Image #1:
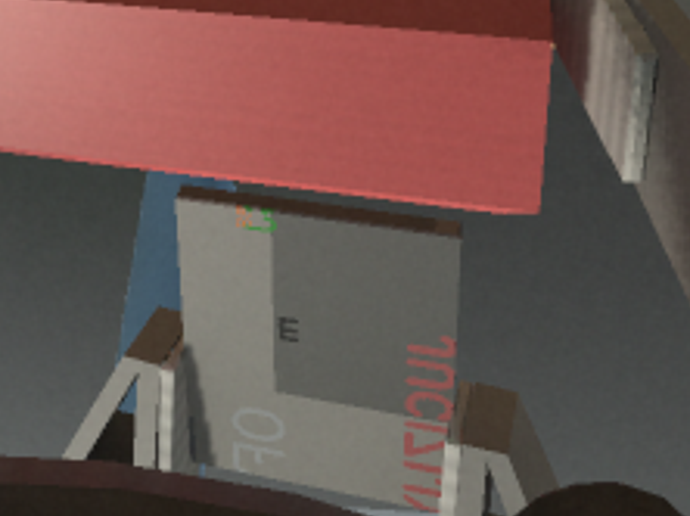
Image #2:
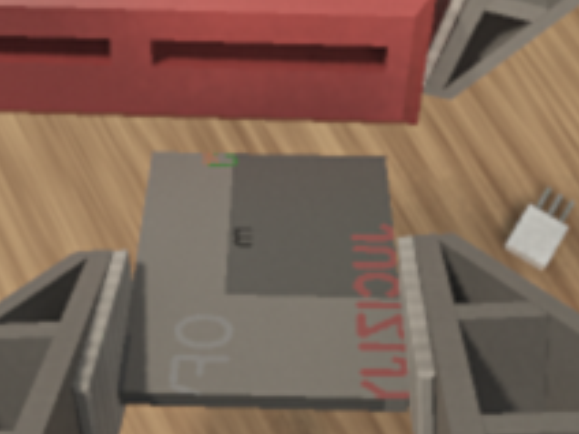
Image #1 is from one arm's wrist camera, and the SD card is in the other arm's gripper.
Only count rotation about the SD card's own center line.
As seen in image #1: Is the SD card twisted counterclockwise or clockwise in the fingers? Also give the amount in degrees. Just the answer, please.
5.4° counterclockwise

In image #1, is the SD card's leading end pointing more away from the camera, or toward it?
Toward

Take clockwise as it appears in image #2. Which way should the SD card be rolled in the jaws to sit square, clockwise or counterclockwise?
Counterclockwise
